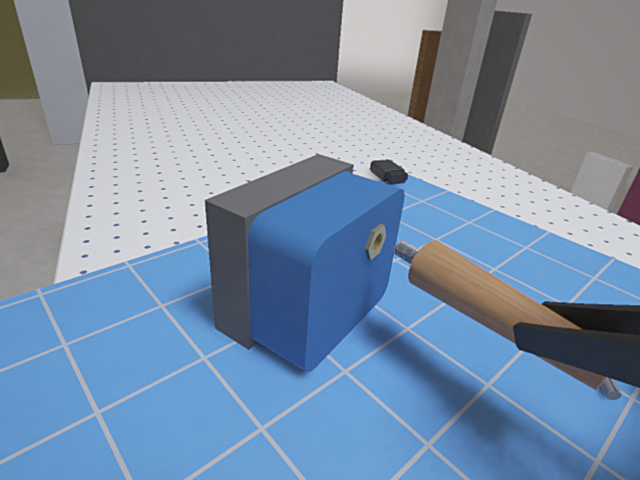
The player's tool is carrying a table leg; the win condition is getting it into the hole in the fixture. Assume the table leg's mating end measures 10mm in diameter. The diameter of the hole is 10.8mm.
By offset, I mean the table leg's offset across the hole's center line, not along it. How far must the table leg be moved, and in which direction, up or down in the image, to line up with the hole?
2.0 mm down

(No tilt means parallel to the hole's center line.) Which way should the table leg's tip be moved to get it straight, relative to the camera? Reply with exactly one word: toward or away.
toward

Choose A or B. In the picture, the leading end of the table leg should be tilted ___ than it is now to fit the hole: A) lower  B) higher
A

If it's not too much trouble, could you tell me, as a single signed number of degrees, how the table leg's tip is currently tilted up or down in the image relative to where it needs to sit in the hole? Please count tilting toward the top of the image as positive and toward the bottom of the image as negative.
+8.4°
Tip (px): (398, 247)
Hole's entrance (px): (377, 242)
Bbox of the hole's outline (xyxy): [373, 234, 382, 251]
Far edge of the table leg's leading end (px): (402, 249)
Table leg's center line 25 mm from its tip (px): (434, 268)
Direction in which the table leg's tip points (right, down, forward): [-0.64, -0.44, 0.63]
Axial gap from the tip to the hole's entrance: 12.6 mm
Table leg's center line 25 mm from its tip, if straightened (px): (440, 263)
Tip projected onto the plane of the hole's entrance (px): (379, 239)
